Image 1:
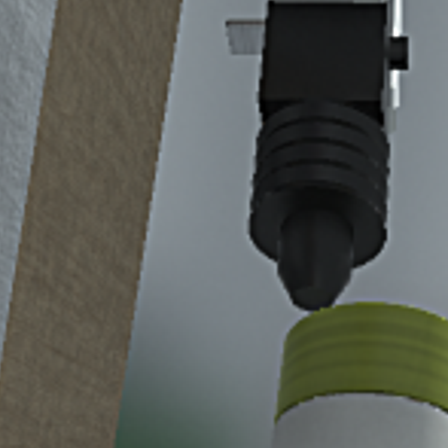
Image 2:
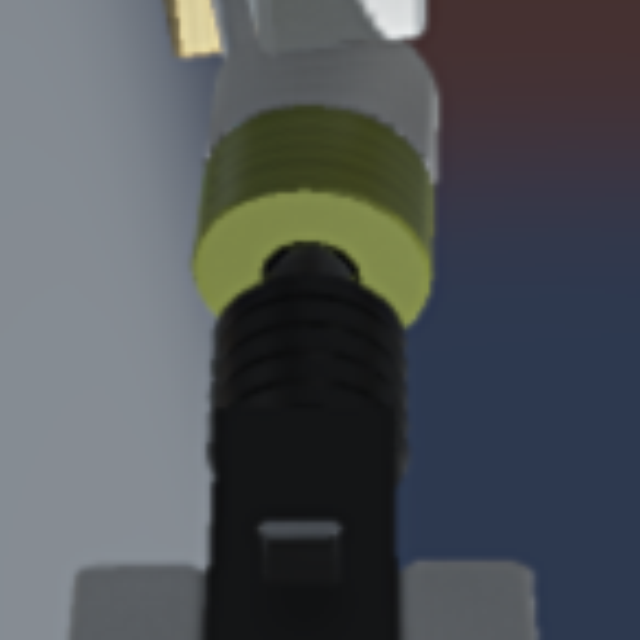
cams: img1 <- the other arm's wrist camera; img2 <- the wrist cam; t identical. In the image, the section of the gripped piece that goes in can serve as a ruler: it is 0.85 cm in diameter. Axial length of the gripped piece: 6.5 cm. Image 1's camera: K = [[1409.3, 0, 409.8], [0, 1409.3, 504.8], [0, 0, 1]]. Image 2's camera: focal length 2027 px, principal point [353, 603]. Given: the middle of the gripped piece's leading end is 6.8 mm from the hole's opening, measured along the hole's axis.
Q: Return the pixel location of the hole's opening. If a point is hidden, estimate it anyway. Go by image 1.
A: [383, 353]
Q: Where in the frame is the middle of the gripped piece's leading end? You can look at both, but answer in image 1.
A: [312, 299]
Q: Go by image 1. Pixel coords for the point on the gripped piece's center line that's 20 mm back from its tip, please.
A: [322, 162]
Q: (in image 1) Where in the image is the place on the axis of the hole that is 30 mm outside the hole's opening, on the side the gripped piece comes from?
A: [403, 134]
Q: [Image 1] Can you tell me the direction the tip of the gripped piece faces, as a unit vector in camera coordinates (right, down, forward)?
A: [-0.03, 0.89, -0.46]
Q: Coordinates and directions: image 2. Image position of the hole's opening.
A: [310, 277]
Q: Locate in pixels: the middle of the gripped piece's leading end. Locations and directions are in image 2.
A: [310, 264]
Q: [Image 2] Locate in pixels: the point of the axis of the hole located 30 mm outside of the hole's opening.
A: [287, 540]
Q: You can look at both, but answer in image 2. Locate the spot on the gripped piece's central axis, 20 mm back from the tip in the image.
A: [308, 437]
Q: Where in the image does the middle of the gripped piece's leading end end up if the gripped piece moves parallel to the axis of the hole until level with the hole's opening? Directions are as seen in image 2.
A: [315, 208]
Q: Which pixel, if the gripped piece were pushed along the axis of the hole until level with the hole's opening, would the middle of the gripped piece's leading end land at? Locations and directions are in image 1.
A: [306, 352]
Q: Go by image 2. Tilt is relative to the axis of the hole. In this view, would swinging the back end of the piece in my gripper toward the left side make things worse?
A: No
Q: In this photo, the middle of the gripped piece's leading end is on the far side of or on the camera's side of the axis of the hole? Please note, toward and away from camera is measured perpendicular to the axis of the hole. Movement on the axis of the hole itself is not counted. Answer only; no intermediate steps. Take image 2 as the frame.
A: Camera's side
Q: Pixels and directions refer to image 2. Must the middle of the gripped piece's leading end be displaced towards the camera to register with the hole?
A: No
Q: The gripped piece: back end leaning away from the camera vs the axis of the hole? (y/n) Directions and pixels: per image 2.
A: No
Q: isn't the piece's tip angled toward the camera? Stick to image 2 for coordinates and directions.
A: no
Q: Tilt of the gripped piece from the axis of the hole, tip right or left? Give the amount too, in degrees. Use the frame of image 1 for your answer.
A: 2° right
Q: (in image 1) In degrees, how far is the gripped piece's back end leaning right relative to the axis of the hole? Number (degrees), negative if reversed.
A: -2
